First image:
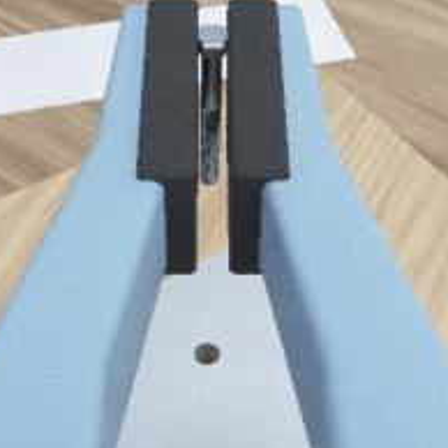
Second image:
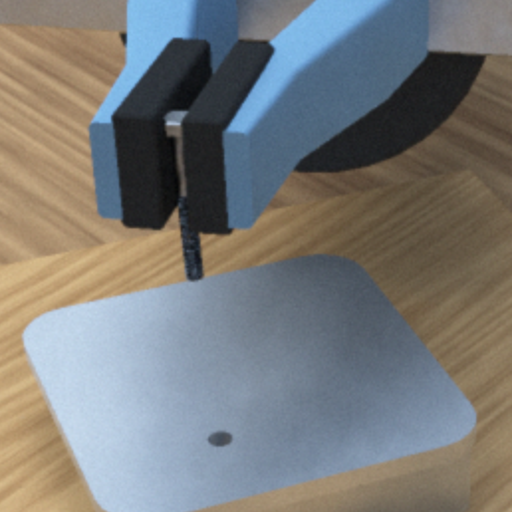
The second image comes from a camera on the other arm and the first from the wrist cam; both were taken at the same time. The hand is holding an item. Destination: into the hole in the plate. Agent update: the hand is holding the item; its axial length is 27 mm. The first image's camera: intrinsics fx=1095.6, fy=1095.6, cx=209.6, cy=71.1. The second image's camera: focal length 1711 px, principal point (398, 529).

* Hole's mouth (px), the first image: (206, 353)
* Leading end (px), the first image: (209, 179)
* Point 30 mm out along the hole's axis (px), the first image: (206, 224)
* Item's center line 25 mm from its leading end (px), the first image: (212, 45)
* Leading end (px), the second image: (194, 277)
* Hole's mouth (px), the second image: (220, 438)
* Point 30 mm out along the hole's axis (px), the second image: (206, 288)
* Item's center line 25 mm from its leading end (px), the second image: (179, 128)
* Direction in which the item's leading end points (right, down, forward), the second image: [0.02, 0.80, 0.61]
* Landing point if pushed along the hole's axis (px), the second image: (211, 454)
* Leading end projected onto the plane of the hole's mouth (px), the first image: (209, 331)
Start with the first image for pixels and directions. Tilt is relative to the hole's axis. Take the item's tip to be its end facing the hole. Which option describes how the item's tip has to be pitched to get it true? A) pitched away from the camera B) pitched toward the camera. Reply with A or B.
B
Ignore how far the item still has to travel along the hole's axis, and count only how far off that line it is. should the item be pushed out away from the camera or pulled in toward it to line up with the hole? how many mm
pulled in toward the camera, 4.6 mm
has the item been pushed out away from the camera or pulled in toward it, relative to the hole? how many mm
pushed out away from the camera, 4.6 mm
